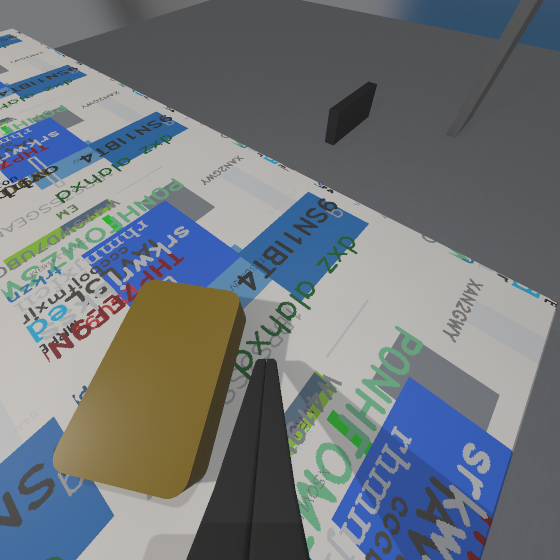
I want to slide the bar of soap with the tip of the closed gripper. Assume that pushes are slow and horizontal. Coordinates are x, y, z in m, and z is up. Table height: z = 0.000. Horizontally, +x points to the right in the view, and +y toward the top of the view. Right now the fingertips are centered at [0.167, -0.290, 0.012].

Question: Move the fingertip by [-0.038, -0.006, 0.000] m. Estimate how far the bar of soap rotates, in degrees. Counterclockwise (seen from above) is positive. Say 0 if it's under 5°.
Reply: 0
